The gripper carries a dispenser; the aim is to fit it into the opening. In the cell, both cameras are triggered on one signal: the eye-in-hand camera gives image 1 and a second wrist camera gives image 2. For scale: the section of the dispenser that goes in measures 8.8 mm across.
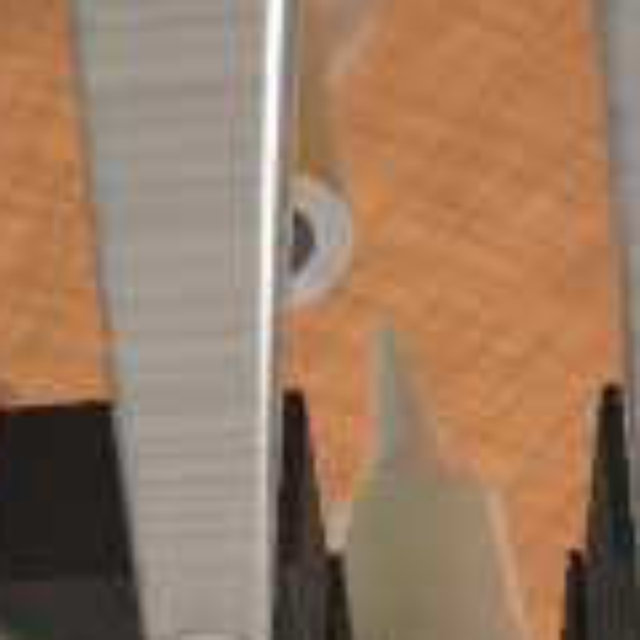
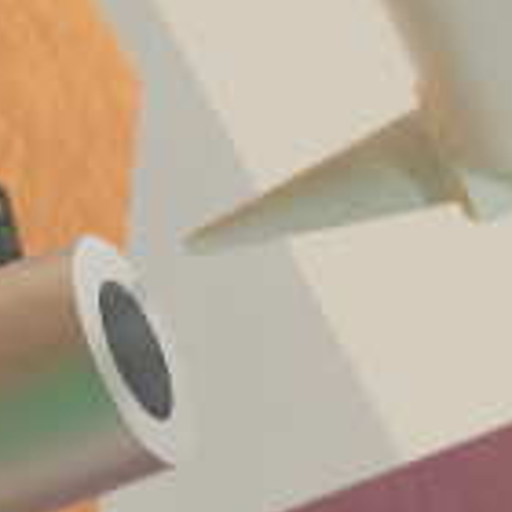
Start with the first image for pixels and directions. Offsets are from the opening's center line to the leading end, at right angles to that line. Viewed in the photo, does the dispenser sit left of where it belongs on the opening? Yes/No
No

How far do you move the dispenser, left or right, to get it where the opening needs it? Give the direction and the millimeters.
10.7 mm left

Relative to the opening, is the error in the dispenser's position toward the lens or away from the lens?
Away from the lens
